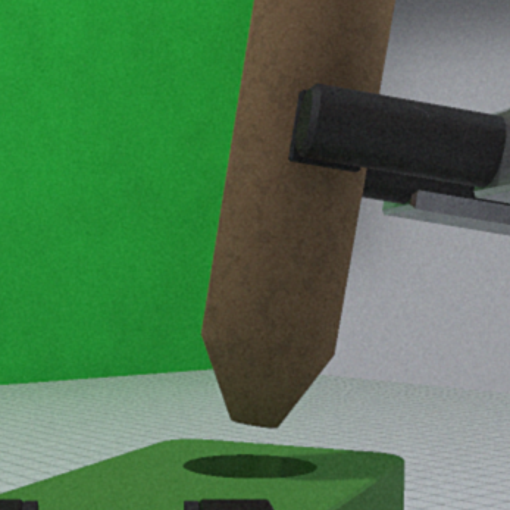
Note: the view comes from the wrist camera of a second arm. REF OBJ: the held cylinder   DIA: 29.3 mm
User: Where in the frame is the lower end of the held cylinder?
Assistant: (254, 423)

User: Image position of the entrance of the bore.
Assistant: (249, 465)

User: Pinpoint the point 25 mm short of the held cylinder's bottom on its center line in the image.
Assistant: (272, 310)

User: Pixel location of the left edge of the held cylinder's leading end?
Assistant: (230, 419)

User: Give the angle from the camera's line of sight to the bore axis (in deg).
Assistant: 80

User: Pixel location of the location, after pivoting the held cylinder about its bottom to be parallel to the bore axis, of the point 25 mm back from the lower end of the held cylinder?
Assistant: (255, 309)

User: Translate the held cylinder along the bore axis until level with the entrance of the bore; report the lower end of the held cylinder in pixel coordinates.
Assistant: (253, 470)

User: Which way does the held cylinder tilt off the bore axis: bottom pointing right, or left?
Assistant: Left

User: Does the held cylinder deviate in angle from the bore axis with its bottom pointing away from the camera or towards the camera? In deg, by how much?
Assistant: 2° towards

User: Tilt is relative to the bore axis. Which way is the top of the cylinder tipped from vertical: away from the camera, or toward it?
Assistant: away
